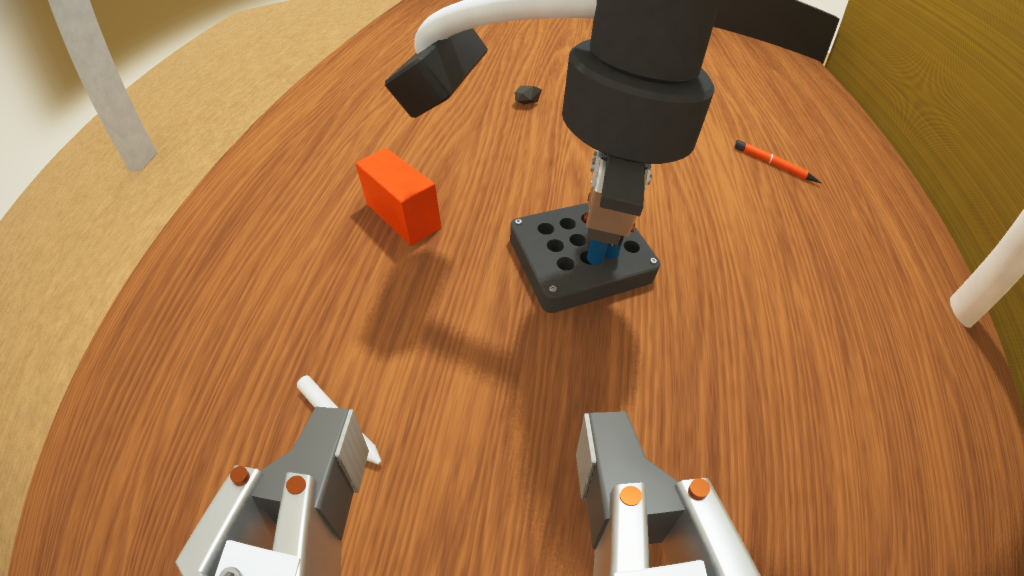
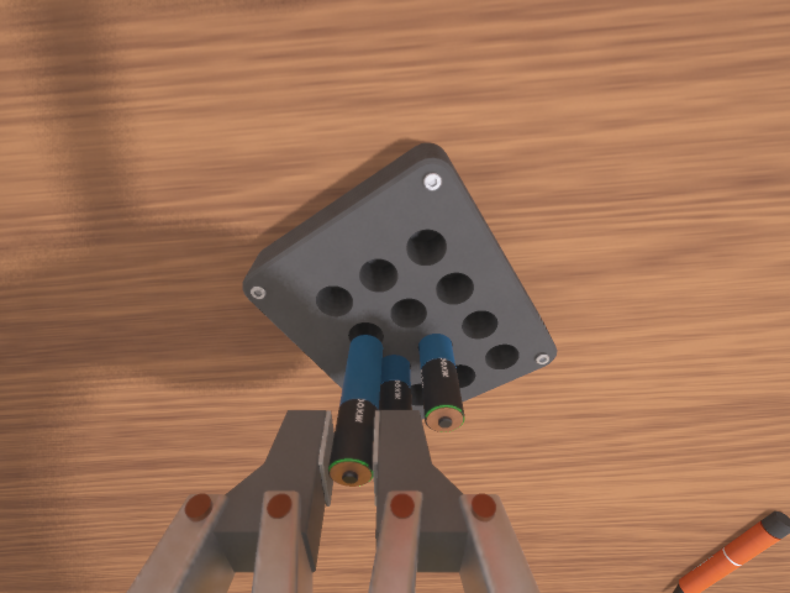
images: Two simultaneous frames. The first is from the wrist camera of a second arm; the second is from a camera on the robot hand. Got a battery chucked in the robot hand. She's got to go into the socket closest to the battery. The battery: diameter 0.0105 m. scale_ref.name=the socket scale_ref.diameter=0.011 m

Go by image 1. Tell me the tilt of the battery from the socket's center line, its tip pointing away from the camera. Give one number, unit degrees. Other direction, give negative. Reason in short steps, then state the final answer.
Tip at (595, 258)
10 mm back along its center line: (597, 248)
If it were straight, that would be at (598, 247)
The difference has a component of 0.3 px toward the camera
At about 1.19 px/mm, that's 0.3 / 1.19 = 0.3 mm
Its rear end leans asin(0.3 / 10) = 2° that way, so its tip points away from the camera
Answer: 2
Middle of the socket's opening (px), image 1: (588, 257)
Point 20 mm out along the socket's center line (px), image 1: (593, 235)
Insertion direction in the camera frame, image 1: [-0.01, 0.59, 0.81]
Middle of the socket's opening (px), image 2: (366, 336)
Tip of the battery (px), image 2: (366, 347)
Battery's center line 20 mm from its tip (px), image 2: (360, 394)
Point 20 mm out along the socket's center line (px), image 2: (361, 383)
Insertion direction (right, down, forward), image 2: [0.00, -0.55, 0.83]
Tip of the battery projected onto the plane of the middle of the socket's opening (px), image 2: (366, 346)
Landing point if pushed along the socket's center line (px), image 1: (595, 259)
